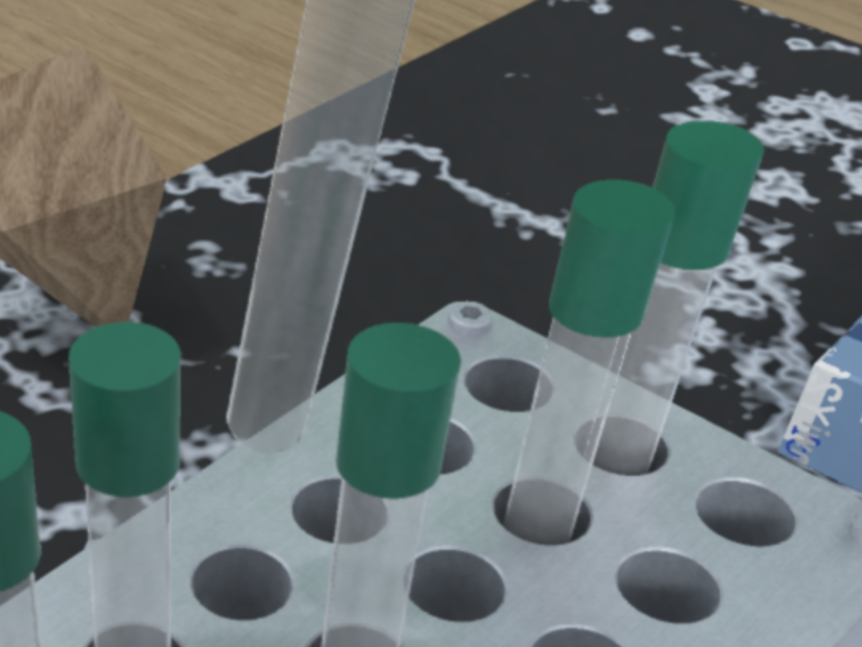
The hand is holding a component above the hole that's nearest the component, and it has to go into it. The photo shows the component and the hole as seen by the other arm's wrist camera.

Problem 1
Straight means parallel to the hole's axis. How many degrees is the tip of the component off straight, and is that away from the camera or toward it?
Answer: 4°, away from the camera

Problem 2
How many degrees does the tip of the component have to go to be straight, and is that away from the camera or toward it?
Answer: 4°, toward the camera

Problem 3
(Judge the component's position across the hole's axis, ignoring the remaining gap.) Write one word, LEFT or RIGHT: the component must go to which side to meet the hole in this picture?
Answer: LEFT

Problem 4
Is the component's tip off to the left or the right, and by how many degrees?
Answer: The left, 6°

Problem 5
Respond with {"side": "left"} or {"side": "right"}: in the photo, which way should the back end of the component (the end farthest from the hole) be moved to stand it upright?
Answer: {"side": "left"}
